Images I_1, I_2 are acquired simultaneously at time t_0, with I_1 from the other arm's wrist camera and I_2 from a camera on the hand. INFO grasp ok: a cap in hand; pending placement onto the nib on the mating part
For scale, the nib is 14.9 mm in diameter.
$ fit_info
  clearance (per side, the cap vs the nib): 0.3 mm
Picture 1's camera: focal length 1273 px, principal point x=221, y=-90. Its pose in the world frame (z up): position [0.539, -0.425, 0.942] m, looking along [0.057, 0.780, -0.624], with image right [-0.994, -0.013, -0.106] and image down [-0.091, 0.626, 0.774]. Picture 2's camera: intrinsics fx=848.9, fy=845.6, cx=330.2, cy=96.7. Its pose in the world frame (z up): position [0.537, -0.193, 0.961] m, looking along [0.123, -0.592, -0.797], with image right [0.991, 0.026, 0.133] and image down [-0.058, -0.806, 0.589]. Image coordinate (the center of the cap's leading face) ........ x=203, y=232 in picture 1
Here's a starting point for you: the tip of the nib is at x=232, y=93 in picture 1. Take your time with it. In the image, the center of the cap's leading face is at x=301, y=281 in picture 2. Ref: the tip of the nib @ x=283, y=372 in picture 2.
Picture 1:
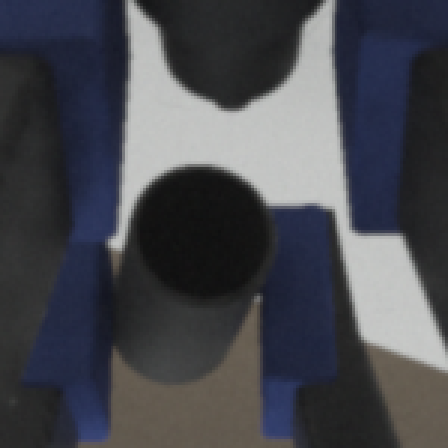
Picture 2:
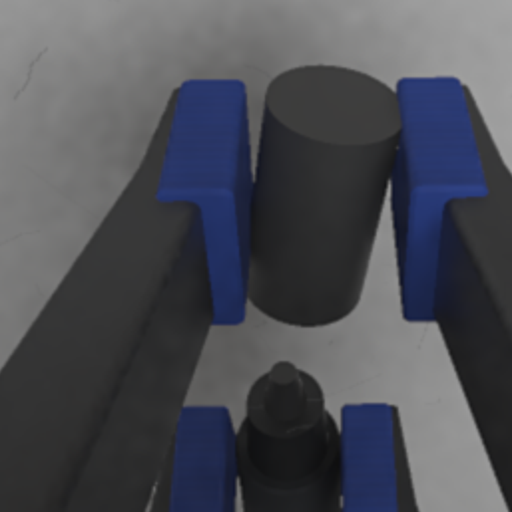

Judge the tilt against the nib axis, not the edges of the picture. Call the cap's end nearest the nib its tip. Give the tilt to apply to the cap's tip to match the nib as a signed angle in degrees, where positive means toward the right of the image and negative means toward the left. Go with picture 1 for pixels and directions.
-9°

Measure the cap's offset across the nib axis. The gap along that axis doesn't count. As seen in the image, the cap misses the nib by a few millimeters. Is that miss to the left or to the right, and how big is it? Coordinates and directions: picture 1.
To the left, 4 mm

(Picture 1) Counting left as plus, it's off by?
4 mm

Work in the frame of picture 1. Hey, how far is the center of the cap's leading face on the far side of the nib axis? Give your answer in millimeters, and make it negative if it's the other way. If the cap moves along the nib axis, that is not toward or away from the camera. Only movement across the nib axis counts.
-2

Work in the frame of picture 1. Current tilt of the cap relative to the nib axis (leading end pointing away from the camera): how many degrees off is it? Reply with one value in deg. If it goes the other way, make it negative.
-5

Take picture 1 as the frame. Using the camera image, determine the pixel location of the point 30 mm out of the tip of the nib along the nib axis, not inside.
x=234, y=229

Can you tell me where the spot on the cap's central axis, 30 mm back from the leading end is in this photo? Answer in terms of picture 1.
x=174, y=315

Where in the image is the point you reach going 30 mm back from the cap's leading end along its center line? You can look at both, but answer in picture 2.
x=334, y=111

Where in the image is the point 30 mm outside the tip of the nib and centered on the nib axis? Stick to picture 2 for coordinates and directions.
x=275, y=250

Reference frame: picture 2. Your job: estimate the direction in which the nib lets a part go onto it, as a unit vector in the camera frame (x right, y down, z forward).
[0.00, 0.78, 0.62]

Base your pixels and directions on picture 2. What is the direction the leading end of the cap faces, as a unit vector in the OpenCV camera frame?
[-0.15, 0.83, 0.54]

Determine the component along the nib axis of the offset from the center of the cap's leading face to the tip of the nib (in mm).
26 mm

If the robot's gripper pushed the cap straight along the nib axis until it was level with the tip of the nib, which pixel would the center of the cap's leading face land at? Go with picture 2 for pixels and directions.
x=305, y=384

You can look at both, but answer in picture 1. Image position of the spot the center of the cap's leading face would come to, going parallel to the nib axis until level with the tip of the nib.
x=196, y=113

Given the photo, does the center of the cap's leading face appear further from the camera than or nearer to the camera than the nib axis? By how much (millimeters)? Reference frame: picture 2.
Nearer, 3 mm
